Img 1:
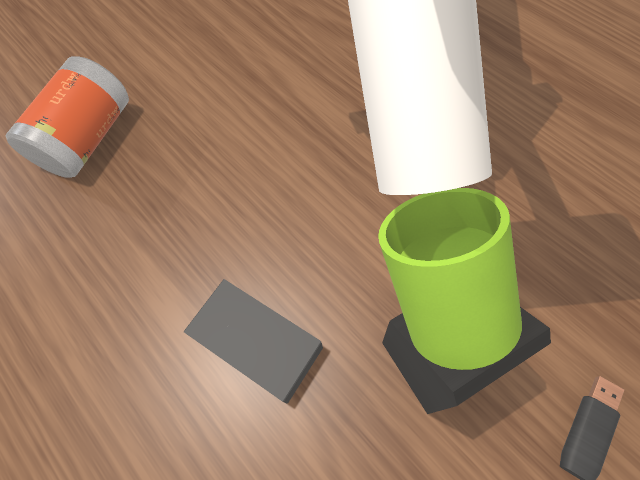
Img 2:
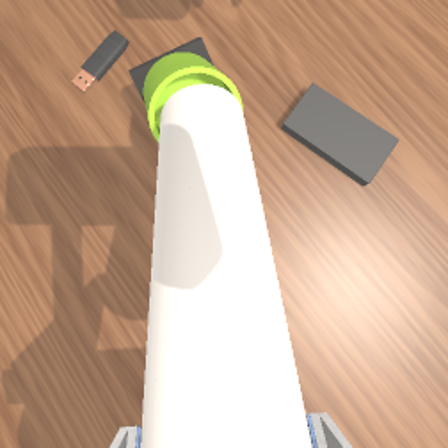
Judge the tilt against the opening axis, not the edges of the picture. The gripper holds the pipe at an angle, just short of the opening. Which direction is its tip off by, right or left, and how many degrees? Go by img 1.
Left, 4.9 degrees

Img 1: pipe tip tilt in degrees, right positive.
-4.9

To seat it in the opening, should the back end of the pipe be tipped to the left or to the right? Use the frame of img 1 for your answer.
left

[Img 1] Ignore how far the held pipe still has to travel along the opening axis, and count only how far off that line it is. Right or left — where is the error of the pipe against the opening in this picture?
Right

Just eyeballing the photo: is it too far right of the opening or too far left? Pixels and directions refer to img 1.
It's too far right.

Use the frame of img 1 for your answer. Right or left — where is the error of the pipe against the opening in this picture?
Right

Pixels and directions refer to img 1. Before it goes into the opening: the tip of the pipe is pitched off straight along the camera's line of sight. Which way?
Toward the lens

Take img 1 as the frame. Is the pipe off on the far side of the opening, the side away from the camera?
No
